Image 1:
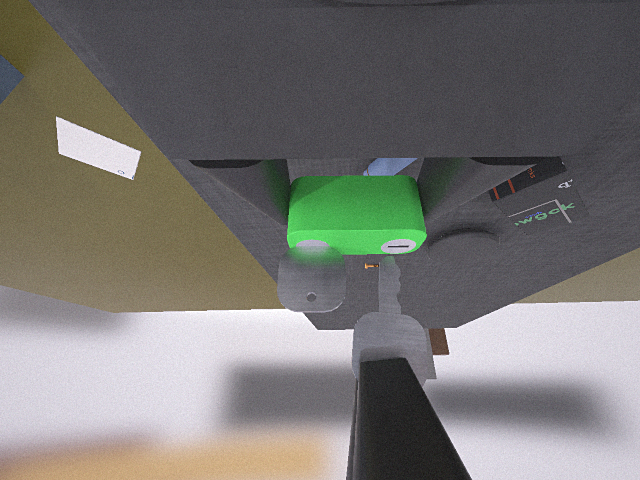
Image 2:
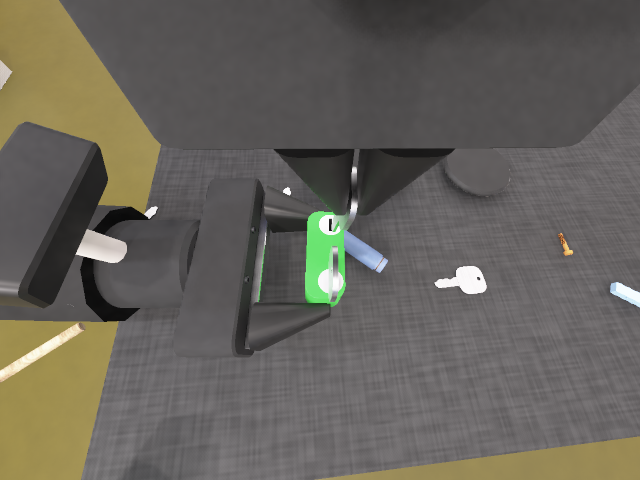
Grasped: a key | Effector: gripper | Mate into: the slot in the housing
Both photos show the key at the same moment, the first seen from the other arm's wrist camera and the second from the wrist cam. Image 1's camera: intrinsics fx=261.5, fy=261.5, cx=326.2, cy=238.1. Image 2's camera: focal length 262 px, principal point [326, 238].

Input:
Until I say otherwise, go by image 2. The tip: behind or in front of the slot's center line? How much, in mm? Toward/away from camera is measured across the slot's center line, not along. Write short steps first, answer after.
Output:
Image 2: tip at [332, 227], slot at [330, 224]
Image 1: tip at [390, 256], slot at [398, 246]
Let g be the gap along the axis, d the offset away from image 2's camera, and s the offset to the right in image 2
s ≈ 1.8 mm
In image 2 it looks -1.1 mm out along the axis: 0.47 g + 0.88 d - 0.01 s = -1.1
In image 1 it looks 3.9 mm out along the axis: 0.91 g + 0.18 d + 0.36 s = 3.9
Solving: g = 4.3 mm, d = -3.5 mm
Answer: In front, 3.5 mm
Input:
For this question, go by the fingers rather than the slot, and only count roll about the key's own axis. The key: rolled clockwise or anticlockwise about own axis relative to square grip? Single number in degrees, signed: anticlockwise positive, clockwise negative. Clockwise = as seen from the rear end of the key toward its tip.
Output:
-1
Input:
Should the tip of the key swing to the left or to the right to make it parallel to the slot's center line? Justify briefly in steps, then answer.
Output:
Tip at [332, 227]
50 mm back along its center line: [353, 187]
If it were straight, that would be at [343, 176]
The difference has a component of 11.9 px to the right
At about 2.19 px/mm, that's 11.9 / 2.19 = 5.4 mm
Its rear end leans asin(5.4 / 50) = 6° that way, so its tip points to the left
Answer: Right
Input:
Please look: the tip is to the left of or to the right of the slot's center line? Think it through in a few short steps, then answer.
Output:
Tip at [332, 227], slot at [330, 224]
Gap along the axis ≈ 4.3 mm
Pushed straight in, it lands at [332, 230]
Its miss has a component of 2.8 px to the right
Scale that way ≈ 1.54 px/mm
Offset = 2.8 / 1.54 = 1.8 mm
Answer: Right
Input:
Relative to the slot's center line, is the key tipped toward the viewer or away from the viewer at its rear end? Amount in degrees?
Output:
Toward, 5°
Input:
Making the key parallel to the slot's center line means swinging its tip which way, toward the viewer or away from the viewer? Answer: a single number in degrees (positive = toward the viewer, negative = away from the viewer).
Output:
+5
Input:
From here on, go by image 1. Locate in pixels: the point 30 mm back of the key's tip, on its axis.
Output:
[389, 328]
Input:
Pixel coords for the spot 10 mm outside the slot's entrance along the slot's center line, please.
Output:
[401, 268]
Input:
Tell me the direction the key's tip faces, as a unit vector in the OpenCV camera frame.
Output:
[0.10, -0.93, 0.36]
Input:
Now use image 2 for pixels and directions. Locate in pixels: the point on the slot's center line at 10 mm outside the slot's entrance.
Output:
[331, 217]
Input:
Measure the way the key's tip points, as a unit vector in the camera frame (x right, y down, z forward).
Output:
[-0.16, 0.32, 0.93]
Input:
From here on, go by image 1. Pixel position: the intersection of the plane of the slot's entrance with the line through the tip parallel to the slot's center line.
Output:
[389, 247]
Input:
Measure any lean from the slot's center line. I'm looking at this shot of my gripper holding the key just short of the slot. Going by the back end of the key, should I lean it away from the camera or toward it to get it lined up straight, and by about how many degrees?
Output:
Toward the camera, 4°
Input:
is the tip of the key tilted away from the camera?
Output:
no
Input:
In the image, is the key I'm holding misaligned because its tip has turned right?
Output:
Yes
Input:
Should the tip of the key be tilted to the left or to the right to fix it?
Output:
The tip should be tilted to the left.
